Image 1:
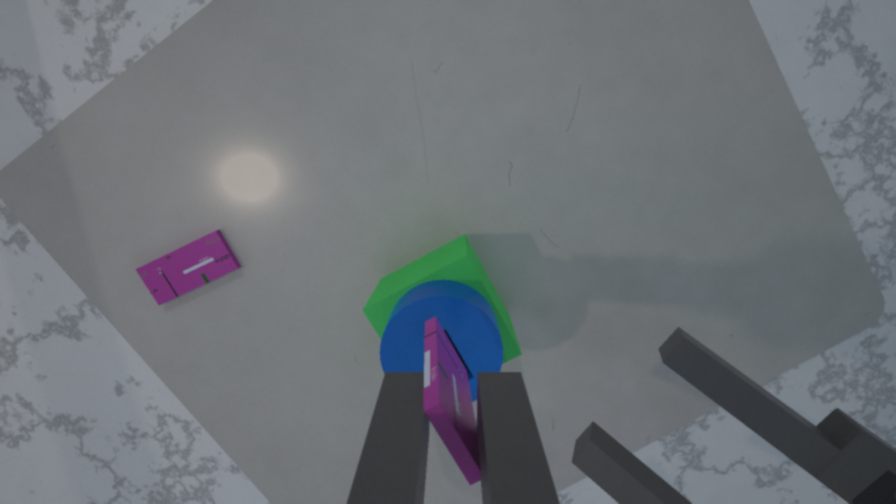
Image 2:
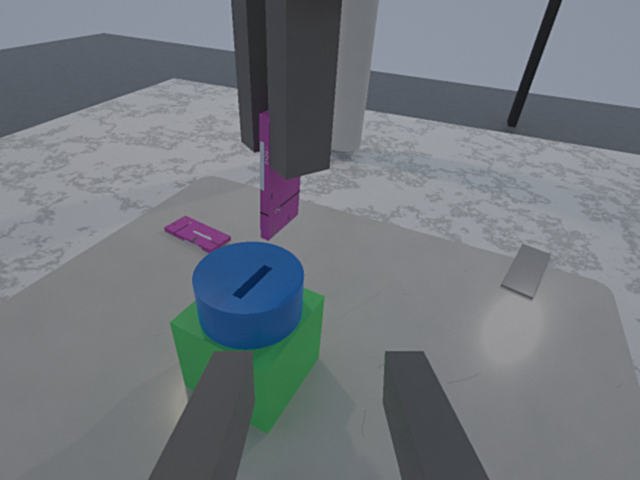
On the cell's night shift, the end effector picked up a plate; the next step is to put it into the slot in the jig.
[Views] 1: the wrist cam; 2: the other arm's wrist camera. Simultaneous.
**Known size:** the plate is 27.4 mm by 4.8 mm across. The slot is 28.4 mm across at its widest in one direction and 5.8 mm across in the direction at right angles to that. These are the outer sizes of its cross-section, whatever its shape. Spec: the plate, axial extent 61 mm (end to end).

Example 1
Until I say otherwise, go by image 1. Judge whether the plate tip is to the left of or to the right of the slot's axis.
left

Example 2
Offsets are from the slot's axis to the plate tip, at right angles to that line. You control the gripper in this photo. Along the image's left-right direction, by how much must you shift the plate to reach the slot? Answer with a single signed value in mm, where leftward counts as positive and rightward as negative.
-4 mm
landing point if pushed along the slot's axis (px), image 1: [447, 321]

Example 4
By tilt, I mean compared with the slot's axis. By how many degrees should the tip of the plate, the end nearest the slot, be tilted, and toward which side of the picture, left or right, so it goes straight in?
3.6° to the right

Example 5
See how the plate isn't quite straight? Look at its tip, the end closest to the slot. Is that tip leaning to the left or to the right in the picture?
Left

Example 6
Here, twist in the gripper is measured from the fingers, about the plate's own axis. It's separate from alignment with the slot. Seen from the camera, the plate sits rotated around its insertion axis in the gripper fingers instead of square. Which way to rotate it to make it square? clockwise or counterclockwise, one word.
clockwise

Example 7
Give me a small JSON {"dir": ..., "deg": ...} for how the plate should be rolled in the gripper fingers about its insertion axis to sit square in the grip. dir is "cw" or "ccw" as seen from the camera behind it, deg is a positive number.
{"dir": "cw", "deg": 27.6}
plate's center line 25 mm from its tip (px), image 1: [448, 377]
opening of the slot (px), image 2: [253, 280]
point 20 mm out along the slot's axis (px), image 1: [454, 377]
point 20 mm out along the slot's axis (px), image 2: [251, 250]
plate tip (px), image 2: [280, 225]
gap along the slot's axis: 27 mm
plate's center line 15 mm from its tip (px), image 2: [280, 201]
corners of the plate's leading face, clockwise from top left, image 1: [424, 321], [435, 316], [466, 370], [456, 375]
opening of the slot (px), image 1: [454, 356]
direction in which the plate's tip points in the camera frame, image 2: [-0.09, 0.77, 0.64]

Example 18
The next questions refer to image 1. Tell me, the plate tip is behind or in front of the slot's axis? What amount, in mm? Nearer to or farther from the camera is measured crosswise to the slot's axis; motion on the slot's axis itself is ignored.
18 mm in front

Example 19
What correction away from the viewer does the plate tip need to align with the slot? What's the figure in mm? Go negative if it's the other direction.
+18
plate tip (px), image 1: [446, 346]
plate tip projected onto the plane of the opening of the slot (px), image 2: [279, 266]
